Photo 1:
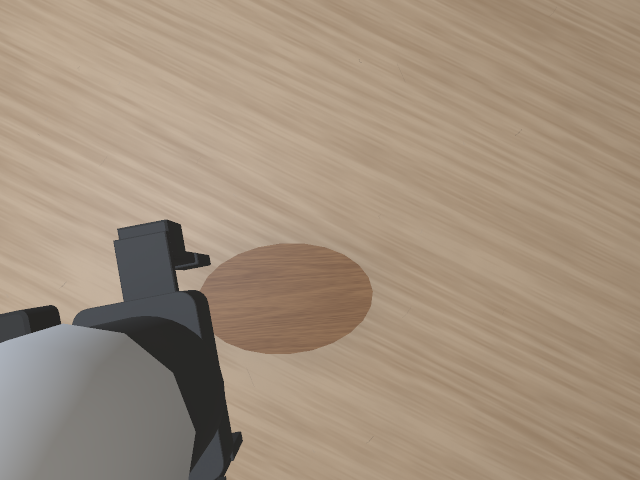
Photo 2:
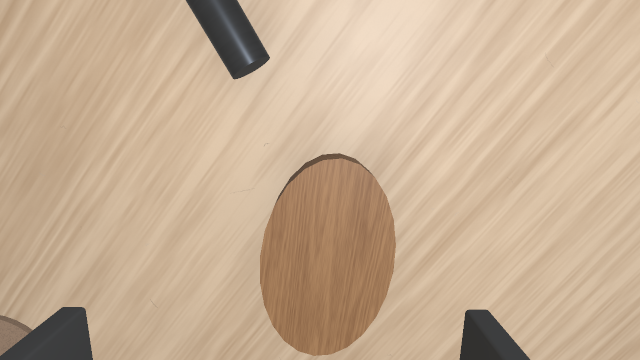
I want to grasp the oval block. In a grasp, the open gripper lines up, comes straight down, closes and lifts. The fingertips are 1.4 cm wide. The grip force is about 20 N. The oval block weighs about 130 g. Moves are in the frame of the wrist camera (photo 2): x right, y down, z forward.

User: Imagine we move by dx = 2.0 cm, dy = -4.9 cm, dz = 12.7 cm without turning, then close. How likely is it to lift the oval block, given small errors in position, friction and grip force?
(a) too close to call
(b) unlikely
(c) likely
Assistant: b

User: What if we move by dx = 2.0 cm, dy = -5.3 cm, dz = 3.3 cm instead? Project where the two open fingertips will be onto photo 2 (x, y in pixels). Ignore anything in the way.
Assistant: [209, 143] and [476, 147]

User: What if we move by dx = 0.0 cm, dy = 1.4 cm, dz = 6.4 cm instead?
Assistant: [188, 299] and [401, 301]
